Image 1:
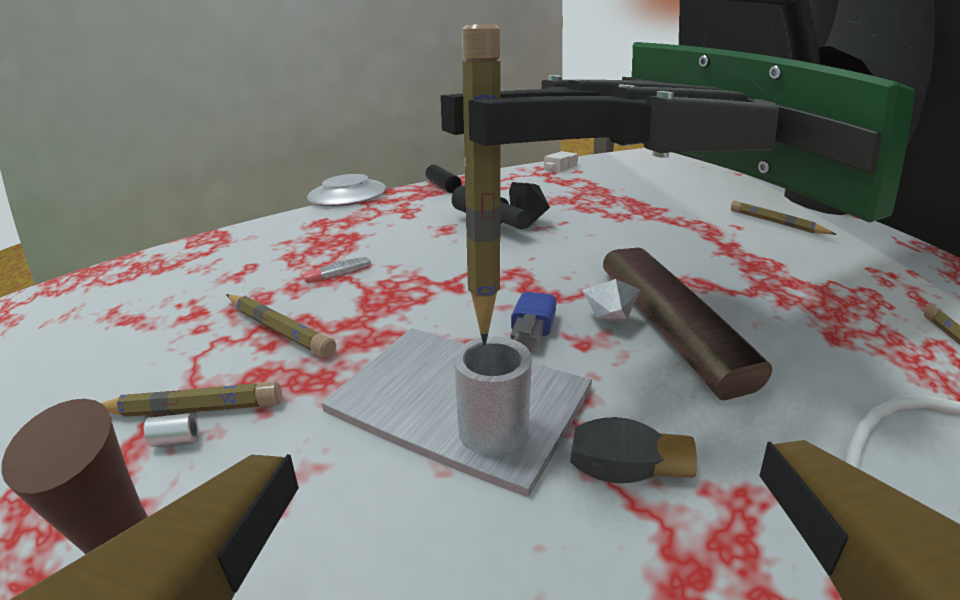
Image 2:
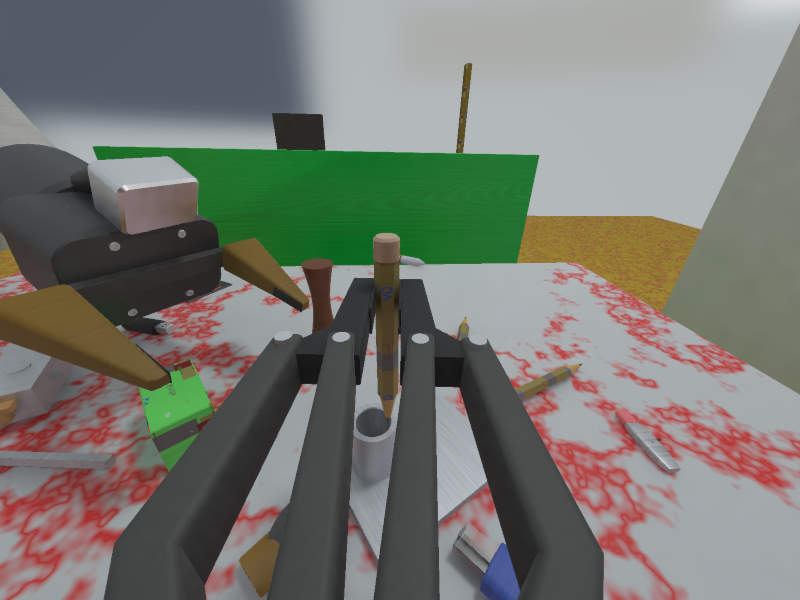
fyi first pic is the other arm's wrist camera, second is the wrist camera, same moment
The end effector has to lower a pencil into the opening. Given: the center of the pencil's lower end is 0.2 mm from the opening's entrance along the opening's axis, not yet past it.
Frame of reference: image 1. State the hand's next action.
Shift the pencil 7 mm toward the camera. Then guide it straight in.
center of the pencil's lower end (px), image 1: [484, 344]
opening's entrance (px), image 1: [492, 357]
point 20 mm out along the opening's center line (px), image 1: [492, 300]
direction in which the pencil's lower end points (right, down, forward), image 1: [0.01, 0.87, 0.49]
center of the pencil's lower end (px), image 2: [388, 422]
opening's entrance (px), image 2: [373, 421]
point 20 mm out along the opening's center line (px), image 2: [372, 391]
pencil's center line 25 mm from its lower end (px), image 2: [387, 384]
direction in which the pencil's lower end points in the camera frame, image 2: [-0.01, 0.88, 0.47]
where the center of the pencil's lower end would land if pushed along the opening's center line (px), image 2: [388, 423]
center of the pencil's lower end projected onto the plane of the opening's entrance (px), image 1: [484, 344]

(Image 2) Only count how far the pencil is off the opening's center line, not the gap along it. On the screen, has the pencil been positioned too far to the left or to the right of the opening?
It has been positioned too far to the right.

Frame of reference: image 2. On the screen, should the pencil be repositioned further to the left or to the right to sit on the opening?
It should be repositioned further to the left.
